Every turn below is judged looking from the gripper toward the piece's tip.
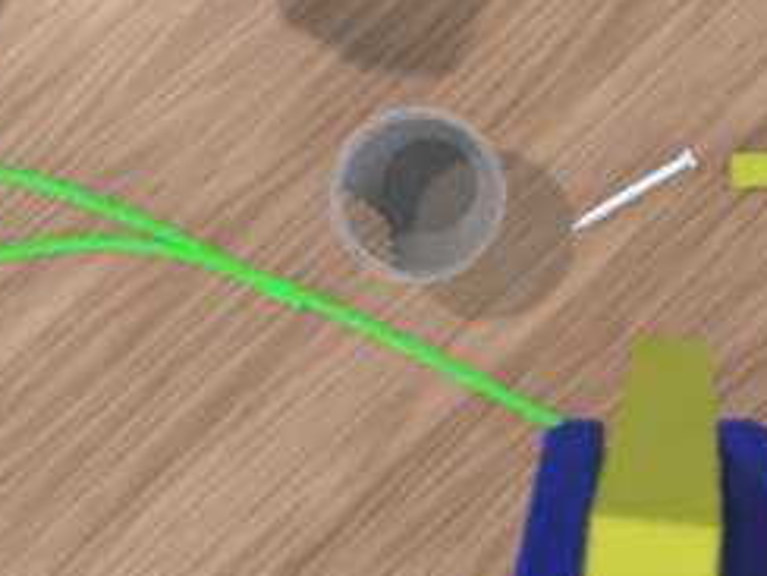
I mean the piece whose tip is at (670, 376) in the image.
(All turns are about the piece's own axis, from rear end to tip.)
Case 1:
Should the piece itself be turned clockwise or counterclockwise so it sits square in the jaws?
counterclockwise
